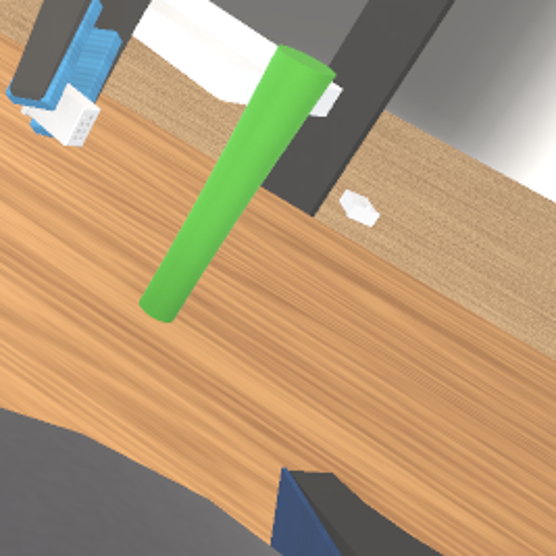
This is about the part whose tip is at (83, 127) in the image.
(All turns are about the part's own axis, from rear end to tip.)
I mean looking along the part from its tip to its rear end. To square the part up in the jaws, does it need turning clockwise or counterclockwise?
clockwise
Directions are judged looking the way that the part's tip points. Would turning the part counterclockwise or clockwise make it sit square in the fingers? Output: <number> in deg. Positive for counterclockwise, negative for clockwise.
31.4
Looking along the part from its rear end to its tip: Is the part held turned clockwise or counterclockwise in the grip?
clockwise
